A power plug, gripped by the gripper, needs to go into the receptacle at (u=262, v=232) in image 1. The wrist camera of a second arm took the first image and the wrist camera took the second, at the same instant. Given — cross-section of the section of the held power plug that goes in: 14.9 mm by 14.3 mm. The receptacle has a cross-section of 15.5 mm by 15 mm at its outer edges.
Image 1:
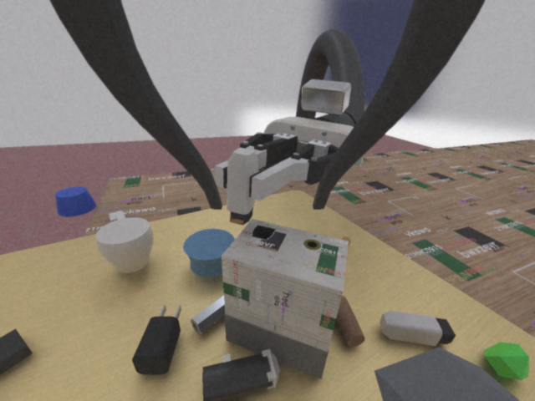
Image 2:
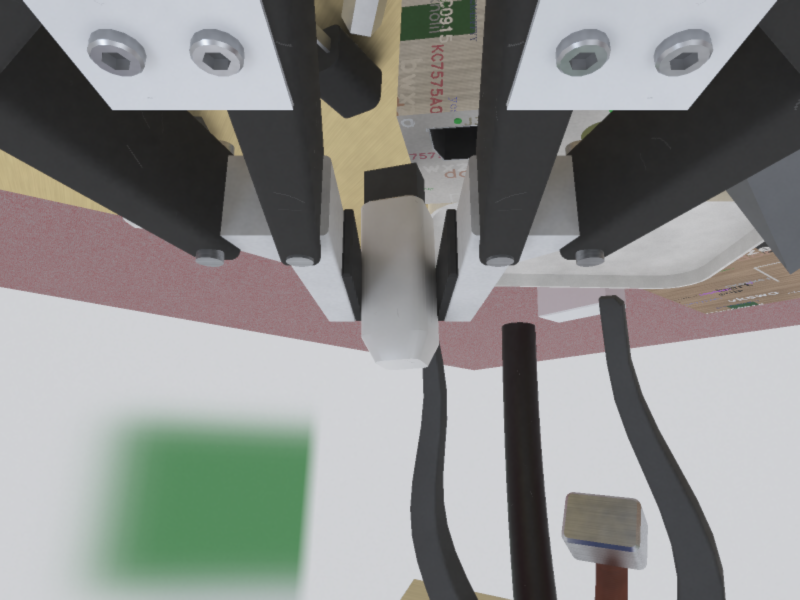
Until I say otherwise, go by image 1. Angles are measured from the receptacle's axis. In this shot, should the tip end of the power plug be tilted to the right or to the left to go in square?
It should be tilted to the right.
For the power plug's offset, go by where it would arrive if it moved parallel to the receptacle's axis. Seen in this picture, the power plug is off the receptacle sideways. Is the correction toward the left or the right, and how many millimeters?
Toward the right, 16.8 mm
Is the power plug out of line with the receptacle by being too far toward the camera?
No
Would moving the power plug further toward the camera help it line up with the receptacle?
Yes
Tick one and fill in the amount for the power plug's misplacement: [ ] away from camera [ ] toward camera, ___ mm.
Away from camera, 5.0 mm
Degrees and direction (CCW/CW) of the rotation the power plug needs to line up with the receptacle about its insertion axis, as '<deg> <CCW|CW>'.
5 CW
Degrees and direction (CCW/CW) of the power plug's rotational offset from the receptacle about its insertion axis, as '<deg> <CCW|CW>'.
5 CCW
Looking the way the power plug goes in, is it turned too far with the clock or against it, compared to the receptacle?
Against it
